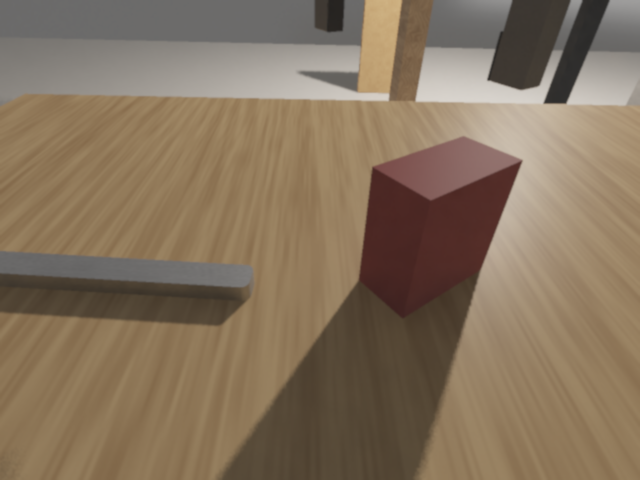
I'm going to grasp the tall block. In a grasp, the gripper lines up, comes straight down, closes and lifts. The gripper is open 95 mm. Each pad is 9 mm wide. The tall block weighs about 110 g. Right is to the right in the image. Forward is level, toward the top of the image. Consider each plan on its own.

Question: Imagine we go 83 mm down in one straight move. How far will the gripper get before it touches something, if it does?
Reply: About 37 mm

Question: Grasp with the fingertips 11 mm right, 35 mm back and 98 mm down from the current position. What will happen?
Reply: It's held firmly, and lifts cleanly.

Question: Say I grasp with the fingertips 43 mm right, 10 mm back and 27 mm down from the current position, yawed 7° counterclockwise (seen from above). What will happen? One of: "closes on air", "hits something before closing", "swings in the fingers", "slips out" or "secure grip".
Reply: closes on air

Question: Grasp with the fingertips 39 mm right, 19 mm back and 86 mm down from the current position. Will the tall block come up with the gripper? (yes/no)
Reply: yes

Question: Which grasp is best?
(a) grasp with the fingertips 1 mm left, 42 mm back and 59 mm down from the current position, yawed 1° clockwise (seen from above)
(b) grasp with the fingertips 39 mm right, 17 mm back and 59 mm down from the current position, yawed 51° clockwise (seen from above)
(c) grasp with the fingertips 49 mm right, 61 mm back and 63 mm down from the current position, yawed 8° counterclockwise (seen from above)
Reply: (a)

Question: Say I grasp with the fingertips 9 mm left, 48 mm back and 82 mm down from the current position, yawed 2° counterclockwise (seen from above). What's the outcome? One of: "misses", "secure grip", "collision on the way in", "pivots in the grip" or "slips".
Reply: misses

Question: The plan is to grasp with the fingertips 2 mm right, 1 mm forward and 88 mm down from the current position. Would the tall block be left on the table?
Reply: Yes.

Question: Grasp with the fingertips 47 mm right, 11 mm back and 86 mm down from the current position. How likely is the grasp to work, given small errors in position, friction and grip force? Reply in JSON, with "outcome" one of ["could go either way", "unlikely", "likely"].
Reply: {"outcome": "could go either way"}
